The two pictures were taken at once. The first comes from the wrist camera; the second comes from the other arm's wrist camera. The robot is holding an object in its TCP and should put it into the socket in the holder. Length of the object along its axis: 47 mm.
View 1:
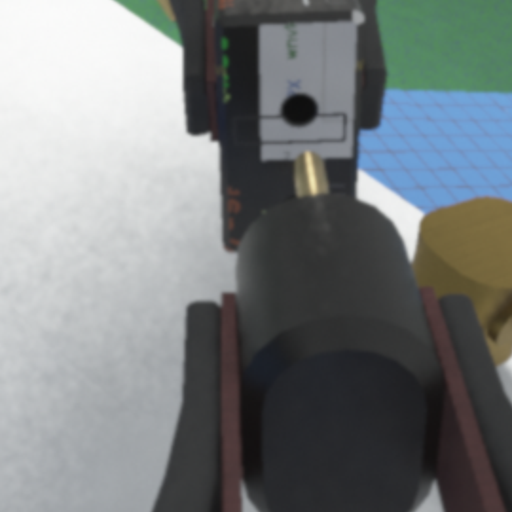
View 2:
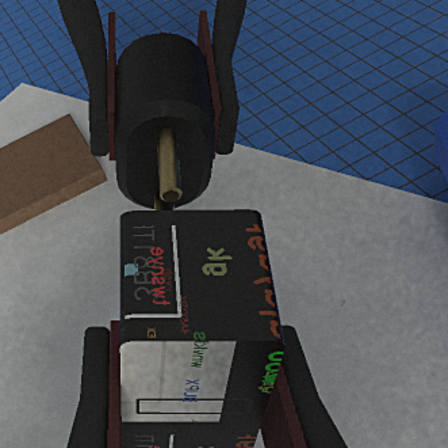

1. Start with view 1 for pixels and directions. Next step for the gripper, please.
It's lined up and straight, so push it straight in.
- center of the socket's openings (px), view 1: x=298, y=161
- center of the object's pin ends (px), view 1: x=307, y=217
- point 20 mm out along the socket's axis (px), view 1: x=308, y=227
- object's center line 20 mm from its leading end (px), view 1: x=319, y=298
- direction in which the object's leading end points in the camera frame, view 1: [0.02, -0.50, 0.87]
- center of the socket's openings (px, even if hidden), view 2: x=173, y=295
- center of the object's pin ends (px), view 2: x=168, y=227
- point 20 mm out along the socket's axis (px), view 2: x=168, y=217
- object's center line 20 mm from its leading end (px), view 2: x=164, y=161
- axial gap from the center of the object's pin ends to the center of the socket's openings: 0.0173 m
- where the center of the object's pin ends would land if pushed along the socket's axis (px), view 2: x=173, y=295
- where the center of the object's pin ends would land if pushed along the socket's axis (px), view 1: x=298, y=161
